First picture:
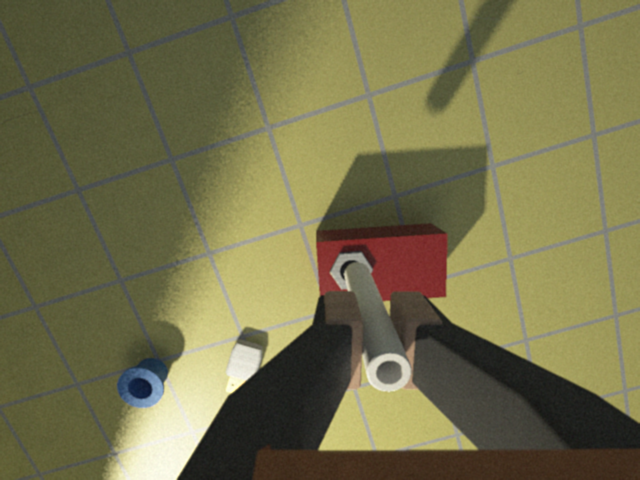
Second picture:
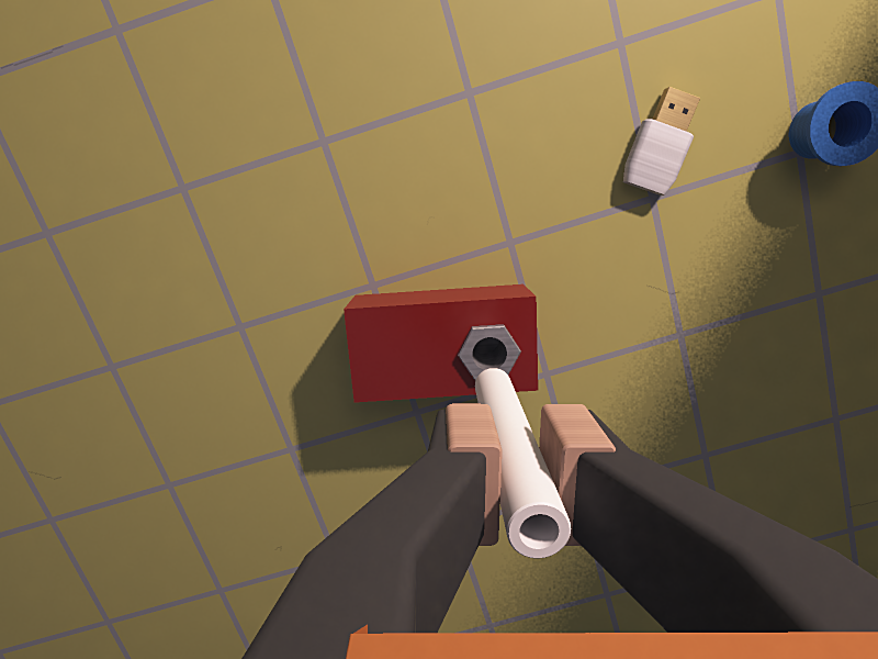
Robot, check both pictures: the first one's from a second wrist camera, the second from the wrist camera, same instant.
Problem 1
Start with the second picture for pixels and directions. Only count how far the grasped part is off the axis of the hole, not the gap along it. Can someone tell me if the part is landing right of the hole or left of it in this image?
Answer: It's landing left of it.
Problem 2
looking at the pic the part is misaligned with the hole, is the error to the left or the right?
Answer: to the left
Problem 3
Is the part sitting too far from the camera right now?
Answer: Yes
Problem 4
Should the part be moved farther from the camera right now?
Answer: No
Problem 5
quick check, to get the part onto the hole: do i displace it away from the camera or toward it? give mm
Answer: toward the camera, 4.3 mm
